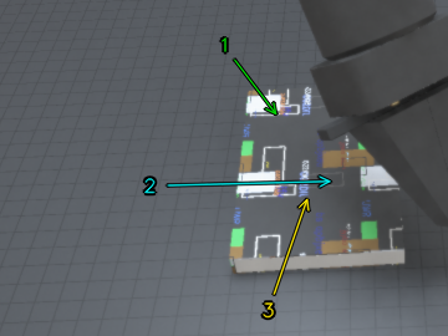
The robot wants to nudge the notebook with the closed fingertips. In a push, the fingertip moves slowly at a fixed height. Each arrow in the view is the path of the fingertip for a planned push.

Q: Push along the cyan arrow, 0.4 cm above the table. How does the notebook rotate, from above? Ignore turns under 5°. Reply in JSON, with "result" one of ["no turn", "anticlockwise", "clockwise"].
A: {"result": "anticlockwise"}
